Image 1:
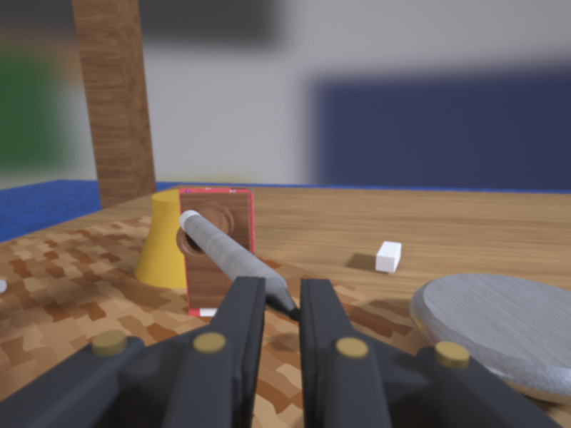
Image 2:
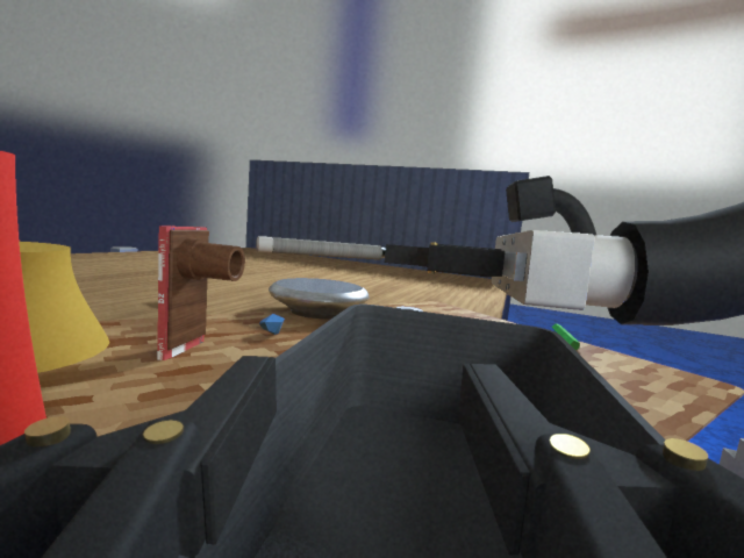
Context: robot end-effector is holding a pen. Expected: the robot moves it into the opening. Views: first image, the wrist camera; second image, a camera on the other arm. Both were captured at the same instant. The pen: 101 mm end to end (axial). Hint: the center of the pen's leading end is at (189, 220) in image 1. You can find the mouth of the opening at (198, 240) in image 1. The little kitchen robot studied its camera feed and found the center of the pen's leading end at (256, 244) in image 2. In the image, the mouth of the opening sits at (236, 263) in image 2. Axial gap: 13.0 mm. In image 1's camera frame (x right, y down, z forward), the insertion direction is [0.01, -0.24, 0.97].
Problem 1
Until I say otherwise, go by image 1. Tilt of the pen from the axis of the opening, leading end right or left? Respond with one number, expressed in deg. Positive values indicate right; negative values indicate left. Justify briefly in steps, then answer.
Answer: Leading end at (189, 220)
50 mm back along its center line: (225, 252)
If it were straight, that would be at (147, 259)
The difference has a component of 72.2 px right
At about 2.93 px/mm, that's 72.2 / 2.93 = 24.6 mm
Its tail end leans asin(24.6 / 50) = 29° that way, so its leading end points left
Answer: -29
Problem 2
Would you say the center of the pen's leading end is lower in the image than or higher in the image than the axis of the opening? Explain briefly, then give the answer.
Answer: Leading end at (189, 220), opening at (198, 240)
Gap along the axis ≈ 13.0 mm
Pushed straight in, it lands at (196, 213)
Its miss has a component of 26.7 px up in the image
Scale that way ≈ 1.88 px/mm
Offset = 26.7 / 1.88 = 14.2 mm
Answer: higher
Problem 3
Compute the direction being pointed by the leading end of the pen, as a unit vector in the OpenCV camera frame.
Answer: [-0.49, -0.21, 0.85]
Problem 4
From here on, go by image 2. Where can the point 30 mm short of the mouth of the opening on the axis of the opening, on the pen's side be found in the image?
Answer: (280, 268)
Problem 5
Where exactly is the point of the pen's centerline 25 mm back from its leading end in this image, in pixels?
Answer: (295, 246)
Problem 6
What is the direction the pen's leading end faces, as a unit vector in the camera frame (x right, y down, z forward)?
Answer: [-0.93, -0.04, -0.36]
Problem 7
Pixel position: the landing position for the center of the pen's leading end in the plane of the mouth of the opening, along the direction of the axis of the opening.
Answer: (237, 241)
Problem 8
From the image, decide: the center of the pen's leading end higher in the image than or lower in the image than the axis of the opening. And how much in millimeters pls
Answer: 14.2 mm higher
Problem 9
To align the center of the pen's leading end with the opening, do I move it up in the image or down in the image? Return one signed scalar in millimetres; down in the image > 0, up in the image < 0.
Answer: +14.2
